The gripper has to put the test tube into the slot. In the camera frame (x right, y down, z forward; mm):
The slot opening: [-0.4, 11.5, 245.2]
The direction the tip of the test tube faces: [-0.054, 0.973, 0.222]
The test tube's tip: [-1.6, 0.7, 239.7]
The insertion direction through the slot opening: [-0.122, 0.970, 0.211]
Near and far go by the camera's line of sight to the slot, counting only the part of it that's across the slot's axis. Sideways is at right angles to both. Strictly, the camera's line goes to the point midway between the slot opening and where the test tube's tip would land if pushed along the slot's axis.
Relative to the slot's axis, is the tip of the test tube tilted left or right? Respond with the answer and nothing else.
right
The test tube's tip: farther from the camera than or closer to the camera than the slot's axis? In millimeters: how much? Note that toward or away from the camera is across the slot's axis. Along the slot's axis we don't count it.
closer, 3 mm
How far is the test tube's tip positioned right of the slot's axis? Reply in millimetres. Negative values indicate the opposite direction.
-3
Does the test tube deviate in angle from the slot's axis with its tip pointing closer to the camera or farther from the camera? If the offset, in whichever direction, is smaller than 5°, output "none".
none
